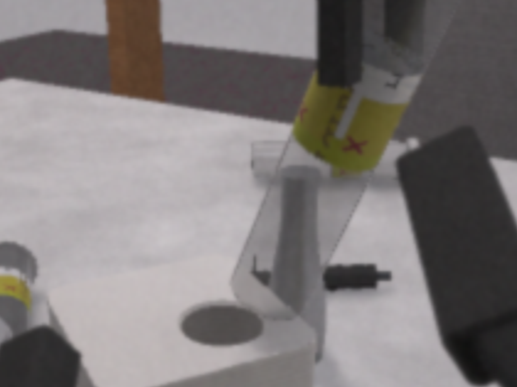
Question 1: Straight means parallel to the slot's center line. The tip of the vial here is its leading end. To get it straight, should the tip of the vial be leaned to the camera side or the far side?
Lean it 12° to the camera side.
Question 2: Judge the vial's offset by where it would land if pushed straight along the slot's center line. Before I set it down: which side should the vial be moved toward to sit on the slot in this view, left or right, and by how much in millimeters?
Left, 15 millimeters
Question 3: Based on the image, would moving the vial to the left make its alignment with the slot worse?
No
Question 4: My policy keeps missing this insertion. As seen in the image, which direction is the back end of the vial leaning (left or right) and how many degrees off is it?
Right, 18 degrees
